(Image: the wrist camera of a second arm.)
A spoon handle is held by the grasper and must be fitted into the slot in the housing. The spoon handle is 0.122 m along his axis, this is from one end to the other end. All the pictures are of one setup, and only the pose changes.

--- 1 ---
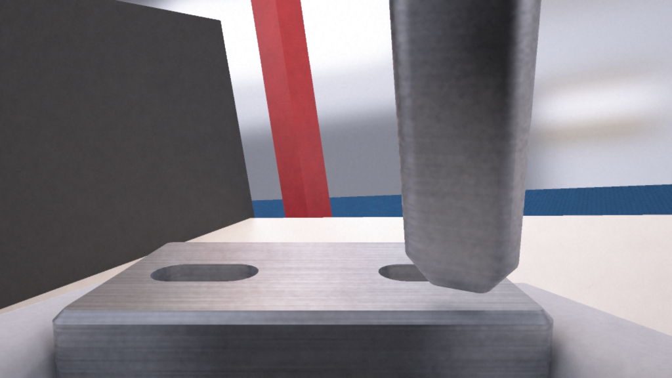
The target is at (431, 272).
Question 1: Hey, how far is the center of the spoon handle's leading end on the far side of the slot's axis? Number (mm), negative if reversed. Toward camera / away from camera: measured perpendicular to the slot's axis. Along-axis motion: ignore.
-12
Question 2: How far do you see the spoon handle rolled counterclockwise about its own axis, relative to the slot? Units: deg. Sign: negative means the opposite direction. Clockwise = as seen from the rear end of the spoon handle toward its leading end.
-25.4
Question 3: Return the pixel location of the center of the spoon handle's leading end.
(459, 281)
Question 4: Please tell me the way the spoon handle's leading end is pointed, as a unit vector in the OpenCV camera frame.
[0.13, 0.88, 0.45]

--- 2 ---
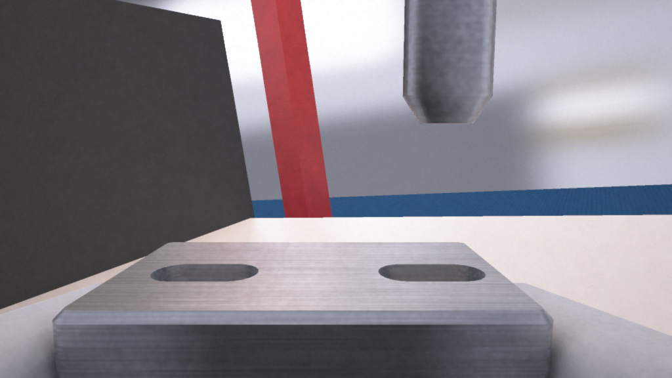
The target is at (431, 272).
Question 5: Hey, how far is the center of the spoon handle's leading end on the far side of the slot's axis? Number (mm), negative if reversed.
2
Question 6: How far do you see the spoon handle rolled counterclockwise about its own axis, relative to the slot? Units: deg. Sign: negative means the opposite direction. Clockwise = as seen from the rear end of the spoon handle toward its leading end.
-2.3
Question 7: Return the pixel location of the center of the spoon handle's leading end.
(446, 123)
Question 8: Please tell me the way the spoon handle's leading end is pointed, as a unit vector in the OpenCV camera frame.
[0.00, 0.99, 0.12]

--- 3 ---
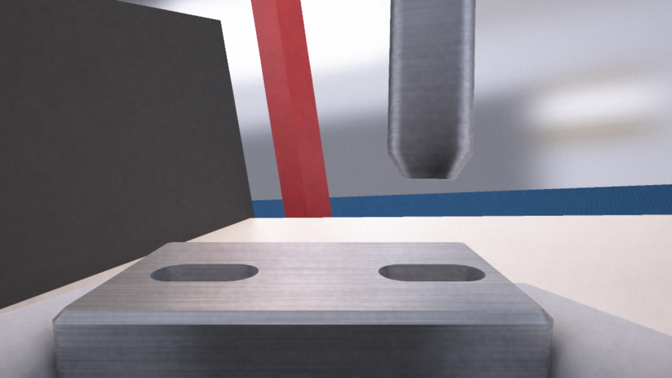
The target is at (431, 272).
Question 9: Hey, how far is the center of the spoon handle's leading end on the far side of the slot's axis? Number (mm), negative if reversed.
2
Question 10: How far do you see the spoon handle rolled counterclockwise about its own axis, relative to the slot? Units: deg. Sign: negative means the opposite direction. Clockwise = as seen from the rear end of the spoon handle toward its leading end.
-14.3
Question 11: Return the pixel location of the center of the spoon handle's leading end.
(428, 179)
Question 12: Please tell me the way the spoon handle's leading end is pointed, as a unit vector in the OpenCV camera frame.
[-0.03, 1.00, -0.03]

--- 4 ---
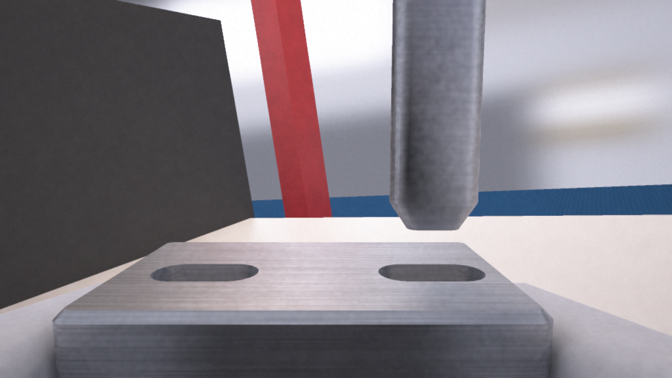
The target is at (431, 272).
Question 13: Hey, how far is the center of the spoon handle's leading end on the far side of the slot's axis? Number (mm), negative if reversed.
0
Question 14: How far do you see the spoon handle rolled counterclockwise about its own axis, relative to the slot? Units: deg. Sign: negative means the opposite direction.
0.0
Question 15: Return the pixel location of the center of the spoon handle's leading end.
(432, 228)
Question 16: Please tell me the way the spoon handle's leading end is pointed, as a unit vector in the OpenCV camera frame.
[0.00, 0.99, 0.12]

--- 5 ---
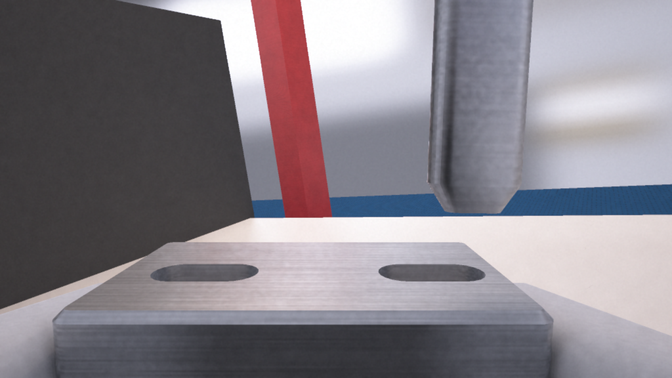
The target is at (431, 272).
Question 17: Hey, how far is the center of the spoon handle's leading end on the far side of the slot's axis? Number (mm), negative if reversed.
-2
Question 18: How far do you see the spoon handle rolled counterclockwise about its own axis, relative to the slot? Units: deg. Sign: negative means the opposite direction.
2.9
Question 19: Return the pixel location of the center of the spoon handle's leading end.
(472, 211)
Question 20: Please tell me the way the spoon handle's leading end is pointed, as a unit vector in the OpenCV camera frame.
[-0.02, 0.99, 0.10]
